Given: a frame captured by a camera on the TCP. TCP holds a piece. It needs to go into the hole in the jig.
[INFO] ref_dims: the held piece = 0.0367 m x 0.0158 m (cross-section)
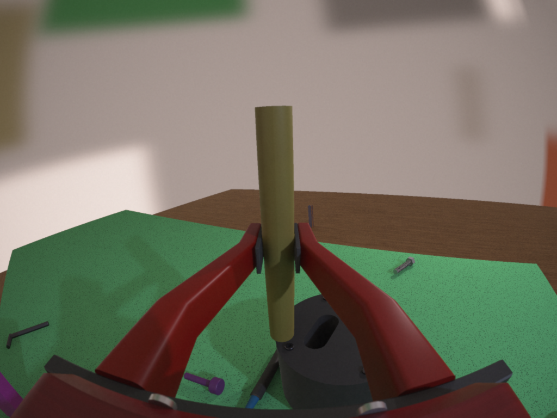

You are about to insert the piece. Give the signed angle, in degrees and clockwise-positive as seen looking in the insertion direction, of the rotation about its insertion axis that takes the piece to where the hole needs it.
+31°
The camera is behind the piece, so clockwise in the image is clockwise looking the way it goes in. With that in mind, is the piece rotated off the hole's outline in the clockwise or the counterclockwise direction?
It's rotated off in the counterclockwise direction.
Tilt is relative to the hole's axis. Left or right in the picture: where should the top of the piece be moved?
Left
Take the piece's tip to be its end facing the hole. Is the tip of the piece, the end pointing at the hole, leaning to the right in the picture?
No
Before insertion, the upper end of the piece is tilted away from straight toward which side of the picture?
Right
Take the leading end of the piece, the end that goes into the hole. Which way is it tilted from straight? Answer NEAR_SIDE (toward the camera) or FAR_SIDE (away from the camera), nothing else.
FAR_SIDE
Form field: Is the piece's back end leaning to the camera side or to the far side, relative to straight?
The back end leans 6° to the camera side.
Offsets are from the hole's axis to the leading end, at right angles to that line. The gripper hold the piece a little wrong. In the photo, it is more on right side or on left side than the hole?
Left side
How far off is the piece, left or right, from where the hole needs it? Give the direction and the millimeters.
27.1 mm left
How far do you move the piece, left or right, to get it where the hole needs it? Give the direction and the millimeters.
27.1 mm right
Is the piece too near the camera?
No
